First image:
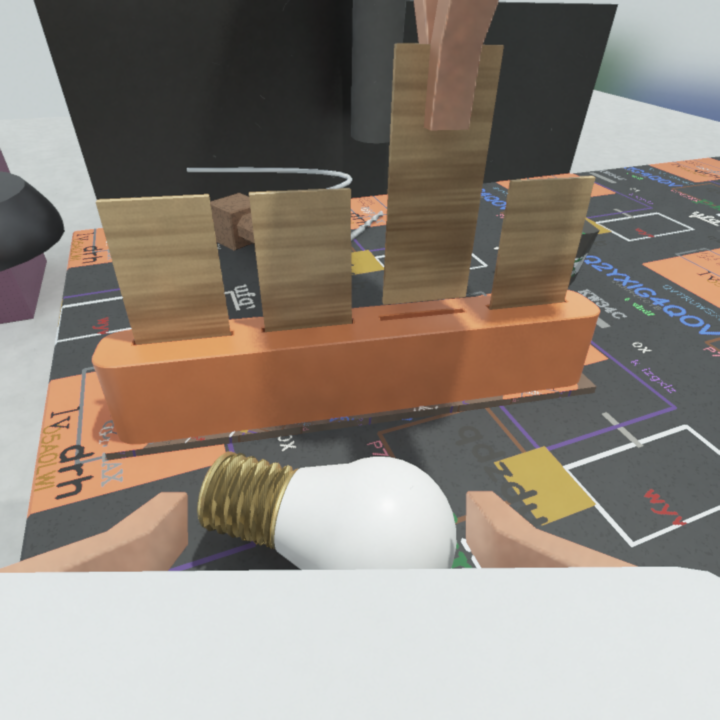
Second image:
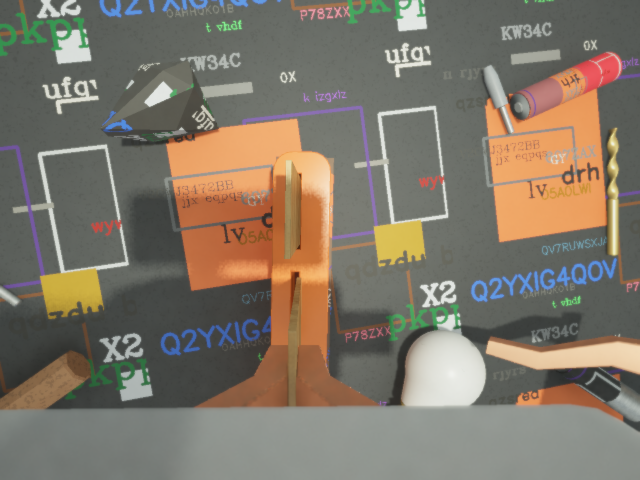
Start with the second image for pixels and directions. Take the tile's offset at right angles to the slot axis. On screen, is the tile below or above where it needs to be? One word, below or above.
below
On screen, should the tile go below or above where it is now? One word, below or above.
above
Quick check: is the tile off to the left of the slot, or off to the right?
It's off to the right.
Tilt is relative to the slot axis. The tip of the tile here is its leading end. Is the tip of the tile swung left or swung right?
It's swung left.
